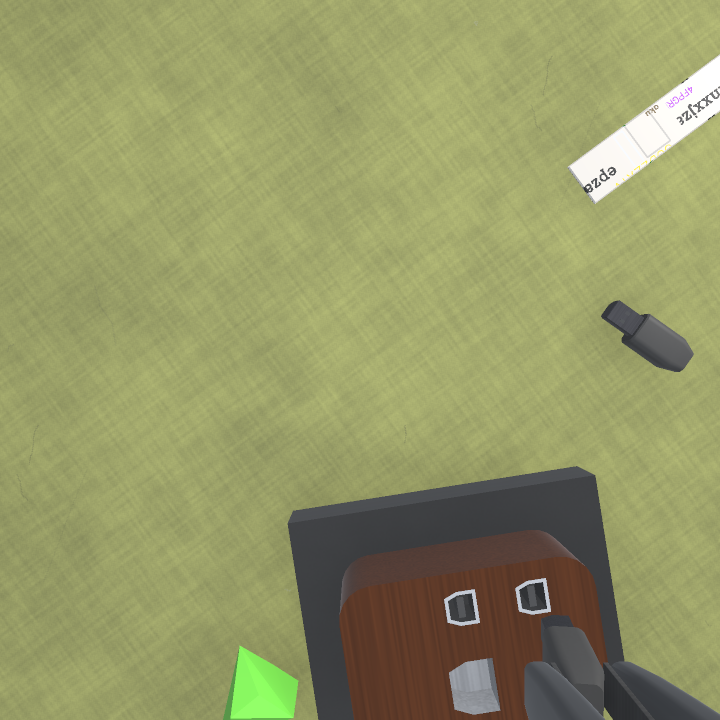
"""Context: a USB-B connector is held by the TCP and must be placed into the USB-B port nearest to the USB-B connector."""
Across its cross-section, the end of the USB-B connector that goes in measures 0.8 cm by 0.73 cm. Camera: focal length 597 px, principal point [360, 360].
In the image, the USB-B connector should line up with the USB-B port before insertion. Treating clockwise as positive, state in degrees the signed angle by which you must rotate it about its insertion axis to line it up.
-9°
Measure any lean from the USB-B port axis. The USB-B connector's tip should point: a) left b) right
a
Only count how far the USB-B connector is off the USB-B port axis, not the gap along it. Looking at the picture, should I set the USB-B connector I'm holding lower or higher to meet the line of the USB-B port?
higher
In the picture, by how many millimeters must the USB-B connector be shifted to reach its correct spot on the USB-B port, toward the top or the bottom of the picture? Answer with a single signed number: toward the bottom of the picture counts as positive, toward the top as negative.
-0.6 mm
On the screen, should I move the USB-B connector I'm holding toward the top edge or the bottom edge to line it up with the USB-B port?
top
